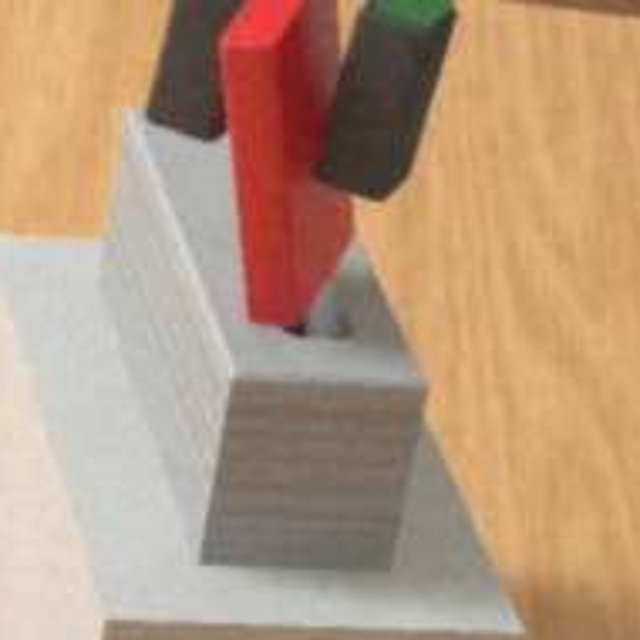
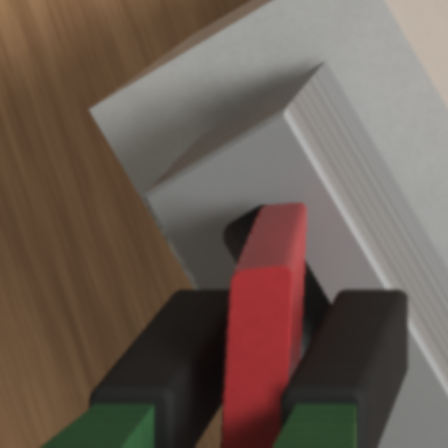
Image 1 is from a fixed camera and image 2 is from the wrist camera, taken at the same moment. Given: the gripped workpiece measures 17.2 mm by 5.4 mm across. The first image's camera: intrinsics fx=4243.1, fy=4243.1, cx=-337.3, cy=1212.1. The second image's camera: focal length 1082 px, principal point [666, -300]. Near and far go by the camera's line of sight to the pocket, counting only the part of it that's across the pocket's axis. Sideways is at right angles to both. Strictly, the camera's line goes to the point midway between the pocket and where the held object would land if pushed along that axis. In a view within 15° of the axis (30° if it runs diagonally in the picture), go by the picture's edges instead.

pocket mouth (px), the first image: [301, 294]
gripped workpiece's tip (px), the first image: [301, 277]
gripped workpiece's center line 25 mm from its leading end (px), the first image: [281, 40]
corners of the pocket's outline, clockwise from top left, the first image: [248, 249], [316, 252], [356, 340], [285, 337]
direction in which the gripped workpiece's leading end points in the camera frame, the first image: [0.18, 0.72, 0.67]
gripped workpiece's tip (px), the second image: [279, 284]
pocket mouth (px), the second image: [283, 283]
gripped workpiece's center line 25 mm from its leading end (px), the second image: [260, 357]
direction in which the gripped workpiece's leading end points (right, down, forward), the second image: [-0.27, 0.23, 0.94]
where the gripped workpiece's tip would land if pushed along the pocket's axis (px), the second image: [284, 275]
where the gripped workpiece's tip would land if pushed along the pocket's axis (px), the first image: [297, 298]
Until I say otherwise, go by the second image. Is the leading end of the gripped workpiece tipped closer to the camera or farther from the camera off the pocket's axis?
farther
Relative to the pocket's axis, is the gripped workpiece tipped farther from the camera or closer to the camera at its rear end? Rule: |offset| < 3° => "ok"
closer
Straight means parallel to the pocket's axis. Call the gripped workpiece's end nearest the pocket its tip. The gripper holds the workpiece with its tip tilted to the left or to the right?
The tip is tilted to the left.
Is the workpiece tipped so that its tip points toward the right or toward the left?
Its tip points toward the left.
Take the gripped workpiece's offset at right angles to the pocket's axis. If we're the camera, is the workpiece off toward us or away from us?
toward us
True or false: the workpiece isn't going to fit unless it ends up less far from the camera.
False
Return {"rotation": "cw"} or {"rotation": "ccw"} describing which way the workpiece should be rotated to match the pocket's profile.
{"rotation": "ccw"}
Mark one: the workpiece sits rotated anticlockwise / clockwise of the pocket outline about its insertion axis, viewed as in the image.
clockwise
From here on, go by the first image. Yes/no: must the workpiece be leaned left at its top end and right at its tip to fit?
no
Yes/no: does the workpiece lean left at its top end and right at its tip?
yes
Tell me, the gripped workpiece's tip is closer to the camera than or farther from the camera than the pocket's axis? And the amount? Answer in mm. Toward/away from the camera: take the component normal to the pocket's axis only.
closer, 1 mm
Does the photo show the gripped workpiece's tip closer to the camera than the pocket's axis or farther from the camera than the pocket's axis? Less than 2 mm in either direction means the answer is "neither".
neither
